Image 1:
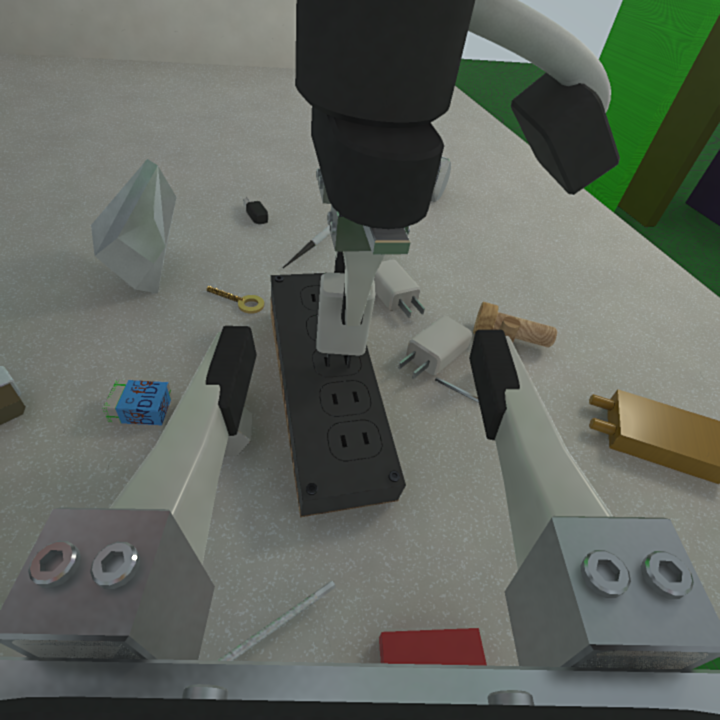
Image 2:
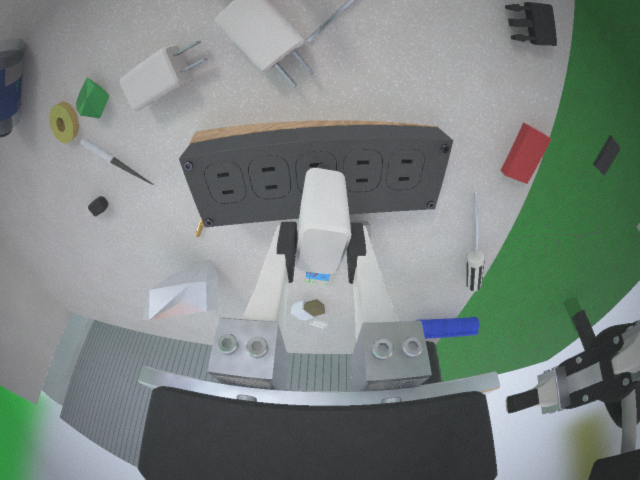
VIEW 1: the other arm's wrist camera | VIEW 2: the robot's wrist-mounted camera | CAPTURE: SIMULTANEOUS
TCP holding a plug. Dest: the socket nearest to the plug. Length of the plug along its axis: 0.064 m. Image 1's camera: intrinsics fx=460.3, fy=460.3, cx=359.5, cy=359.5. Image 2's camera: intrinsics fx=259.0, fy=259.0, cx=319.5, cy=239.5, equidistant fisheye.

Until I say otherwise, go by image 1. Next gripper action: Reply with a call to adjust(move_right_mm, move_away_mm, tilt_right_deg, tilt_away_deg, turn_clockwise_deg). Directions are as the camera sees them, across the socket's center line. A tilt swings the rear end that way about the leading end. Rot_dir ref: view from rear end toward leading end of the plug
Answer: adjust(-1.2, 3.2, 1, -5, -12)
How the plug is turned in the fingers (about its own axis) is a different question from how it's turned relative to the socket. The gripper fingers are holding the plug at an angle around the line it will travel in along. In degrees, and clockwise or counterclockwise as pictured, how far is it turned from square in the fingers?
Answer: 10 degrees, clockwise
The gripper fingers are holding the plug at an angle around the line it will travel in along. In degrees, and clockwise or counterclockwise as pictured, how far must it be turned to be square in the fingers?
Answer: 10 degrees, counterclockwise
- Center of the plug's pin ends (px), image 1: [338, 364]
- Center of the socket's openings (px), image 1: [336, 360]
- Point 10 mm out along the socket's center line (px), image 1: [338, 350]
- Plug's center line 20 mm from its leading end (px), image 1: [341, 341]
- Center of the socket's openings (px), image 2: [316, 174]
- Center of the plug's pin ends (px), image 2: [322, 174]
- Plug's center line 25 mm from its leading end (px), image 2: [321, 198]
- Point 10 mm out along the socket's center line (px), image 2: [317, 183]
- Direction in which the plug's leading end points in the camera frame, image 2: [0.01, -0.70, 0.71]
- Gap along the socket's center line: 0.5 mm
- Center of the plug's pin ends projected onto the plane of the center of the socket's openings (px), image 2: [322, 173]
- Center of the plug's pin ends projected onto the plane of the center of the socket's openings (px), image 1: [338, 364]
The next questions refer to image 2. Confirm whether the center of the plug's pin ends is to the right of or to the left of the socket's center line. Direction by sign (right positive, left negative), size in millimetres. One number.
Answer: 3.4
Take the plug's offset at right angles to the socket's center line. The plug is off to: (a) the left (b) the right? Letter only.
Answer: b
